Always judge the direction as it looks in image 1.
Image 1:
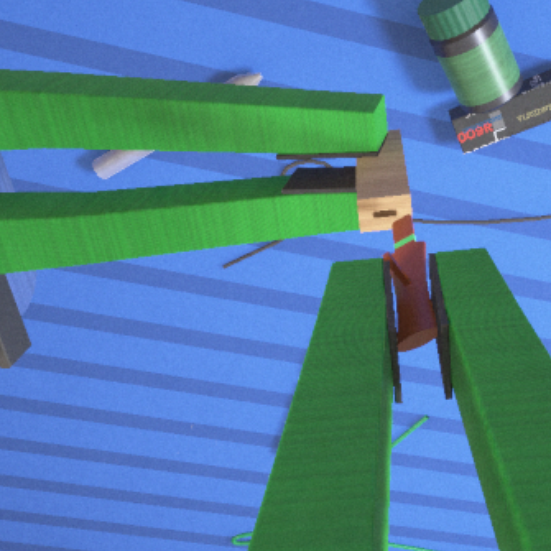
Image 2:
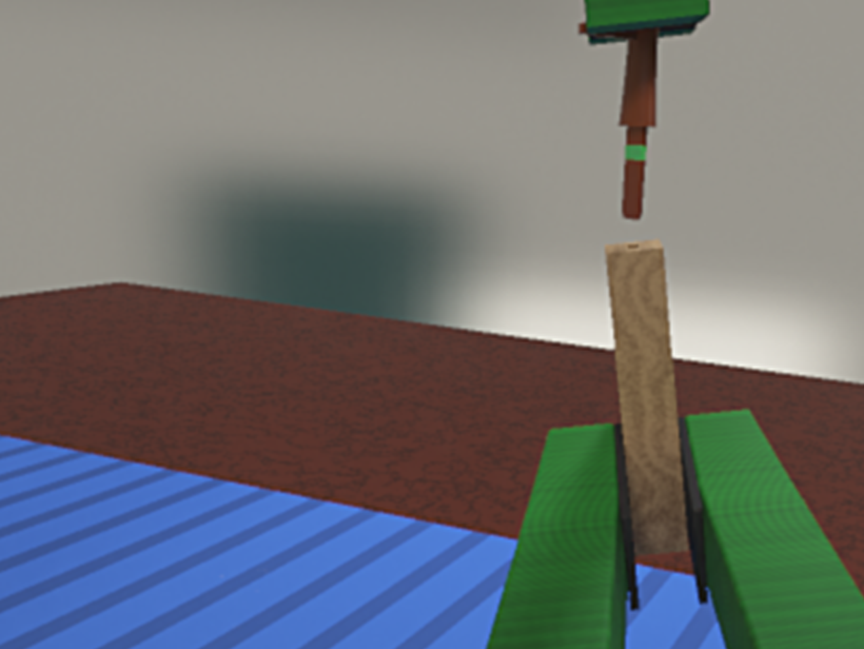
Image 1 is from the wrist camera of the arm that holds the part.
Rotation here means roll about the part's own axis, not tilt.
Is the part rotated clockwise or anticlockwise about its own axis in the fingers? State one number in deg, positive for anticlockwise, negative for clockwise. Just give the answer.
27
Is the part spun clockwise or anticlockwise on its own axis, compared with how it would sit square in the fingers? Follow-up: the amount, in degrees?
anticlockwise, 27 deg
